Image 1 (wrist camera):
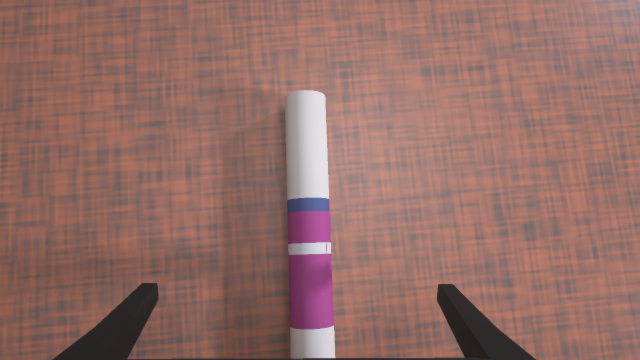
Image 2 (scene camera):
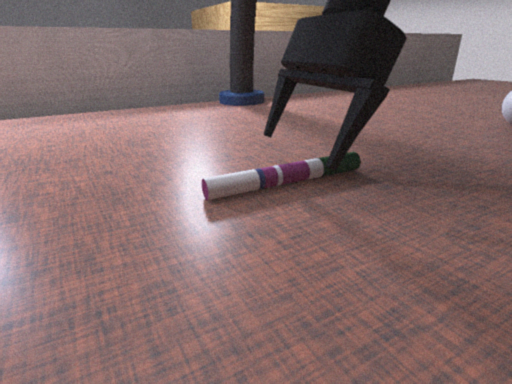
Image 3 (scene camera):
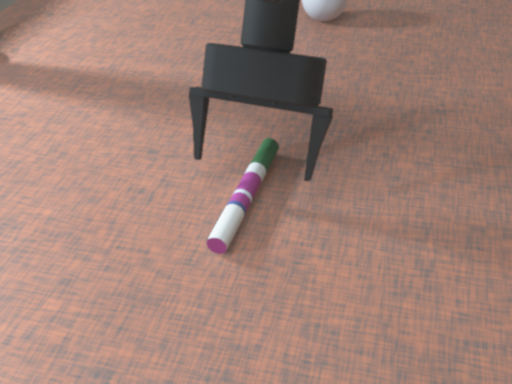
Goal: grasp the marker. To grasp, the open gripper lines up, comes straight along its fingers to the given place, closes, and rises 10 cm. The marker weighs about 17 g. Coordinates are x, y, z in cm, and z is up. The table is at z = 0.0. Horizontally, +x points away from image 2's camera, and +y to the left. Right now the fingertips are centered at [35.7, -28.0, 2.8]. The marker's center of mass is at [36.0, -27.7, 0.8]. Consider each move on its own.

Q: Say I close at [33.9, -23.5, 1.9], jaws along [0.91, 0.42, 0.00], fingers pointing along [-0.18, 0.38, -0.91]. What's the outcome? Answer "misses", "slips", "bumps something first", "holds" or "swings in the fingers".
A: misses

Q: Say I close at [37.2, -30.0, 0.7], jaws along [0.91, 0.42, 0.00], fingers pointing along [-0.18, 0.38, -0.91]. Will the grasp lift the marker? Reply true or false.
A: true

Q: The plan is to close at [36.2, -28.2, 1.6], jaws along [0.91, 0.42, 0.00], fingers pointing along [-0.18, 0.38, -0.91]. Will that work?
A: No.

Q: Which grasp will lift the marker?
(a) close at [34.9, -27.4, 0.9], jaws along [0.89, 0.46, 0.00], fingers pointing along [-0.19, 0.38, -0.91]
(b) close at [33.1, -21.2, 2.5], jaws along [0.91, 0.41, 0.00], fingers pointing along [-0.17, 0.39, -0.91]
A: (a)

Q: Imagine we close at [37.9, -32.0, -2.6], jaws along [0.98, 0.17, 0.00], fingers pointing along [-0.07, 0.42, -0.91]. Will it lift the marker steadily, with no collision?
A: No

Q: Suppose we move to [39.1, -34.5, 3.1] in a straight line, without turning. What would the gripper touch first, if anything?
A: Nothing

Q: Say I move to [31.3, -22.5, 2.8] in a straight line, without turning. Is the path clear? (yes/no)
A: yes
